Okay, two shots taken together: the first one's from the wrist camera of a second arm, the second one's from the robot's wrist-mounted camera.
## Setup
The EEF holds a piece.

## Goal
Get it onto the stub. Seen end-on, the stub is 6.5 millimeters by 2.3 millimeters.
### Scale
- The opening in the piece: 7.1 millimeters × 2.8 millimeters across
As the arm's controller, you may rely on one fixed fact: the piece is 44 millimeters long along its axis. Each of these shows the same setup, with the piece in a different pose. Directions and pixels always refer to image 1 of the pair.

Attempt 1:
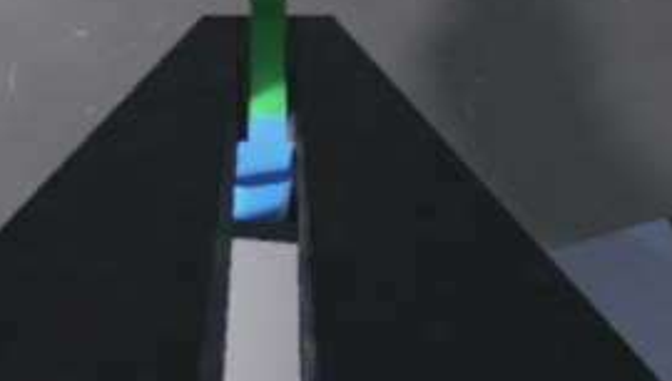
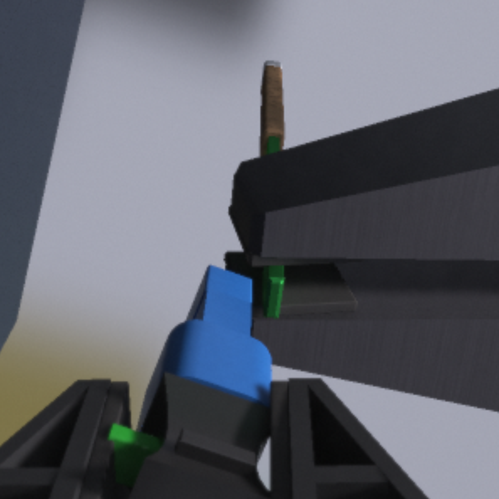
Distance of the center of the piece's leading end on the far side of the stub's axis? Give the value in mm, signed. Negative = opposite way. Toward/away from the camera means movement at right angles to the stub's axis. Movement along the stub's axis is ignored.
8
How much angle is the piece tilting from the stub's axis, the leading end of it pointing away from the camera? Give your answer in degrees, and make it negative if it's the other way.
0
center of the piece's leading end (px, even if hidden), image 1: (268, 94)

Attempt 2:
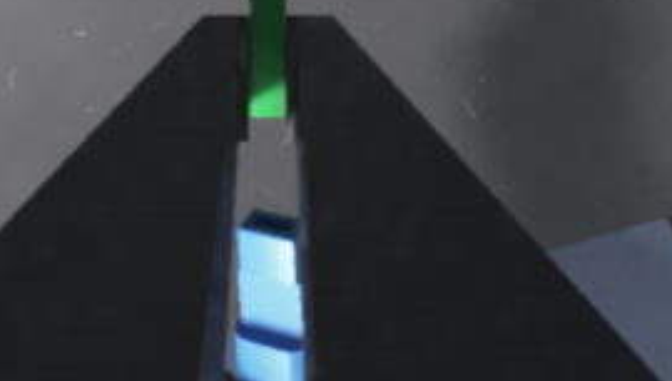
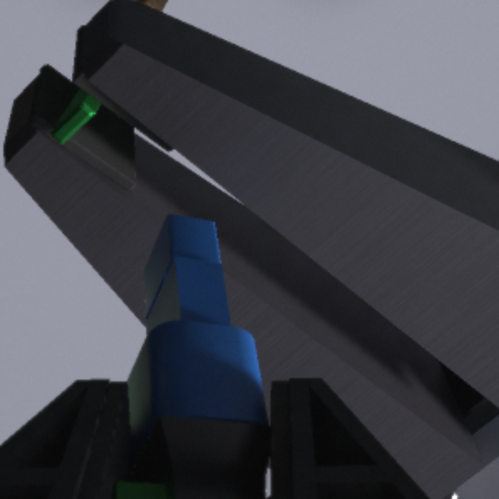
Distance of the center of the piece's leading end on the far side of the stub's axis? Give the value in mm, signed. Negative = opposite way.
-21
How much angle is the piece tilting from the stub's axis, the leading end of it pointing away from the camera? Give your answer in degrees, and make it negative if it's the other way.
17
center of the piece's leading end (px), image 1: (272, 223)

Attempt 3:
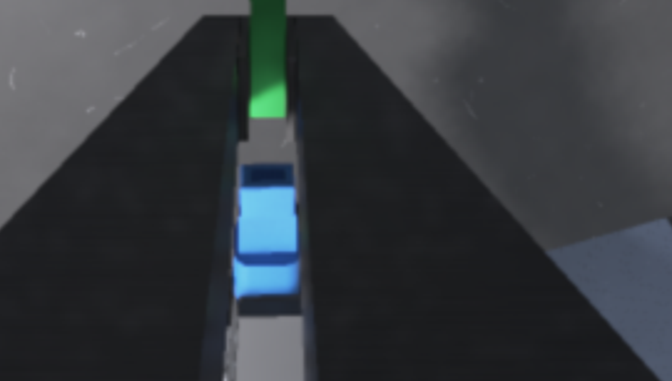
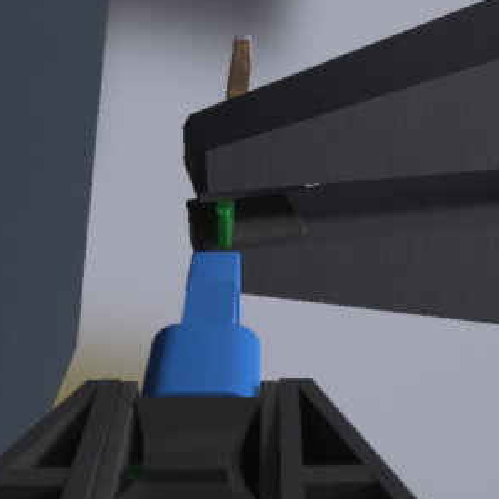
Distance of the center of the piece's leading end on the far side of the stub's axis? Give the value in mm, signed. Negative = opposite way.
0
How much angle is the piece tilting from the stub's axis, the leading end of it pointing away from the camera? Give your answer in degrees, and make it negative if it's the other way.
0
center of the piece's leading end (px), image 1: (267, 175)

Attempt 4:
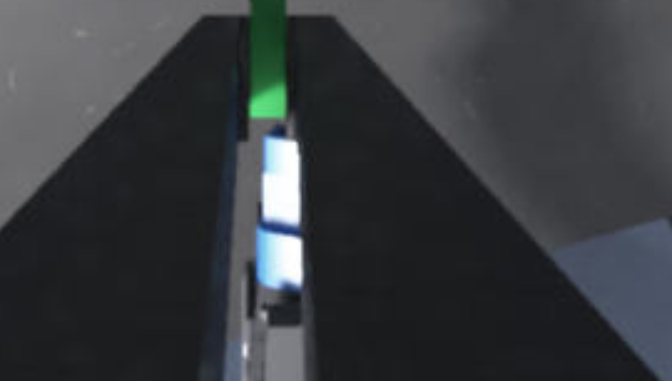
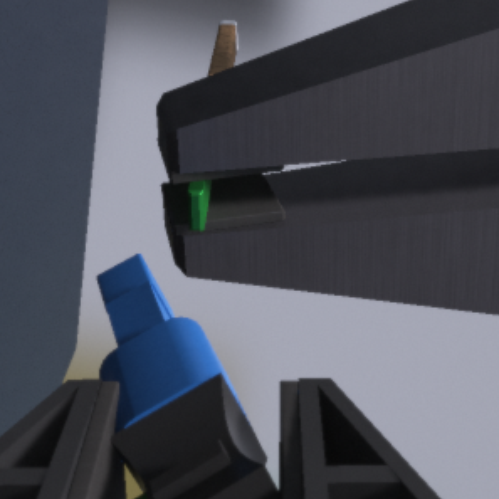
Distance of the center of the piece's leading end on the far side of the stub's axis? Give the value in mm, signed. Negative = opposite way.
7
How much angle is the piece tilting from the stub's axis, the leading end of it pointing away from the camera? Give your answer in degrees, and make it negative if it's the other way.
19
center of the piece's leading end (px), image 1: (294, 133)
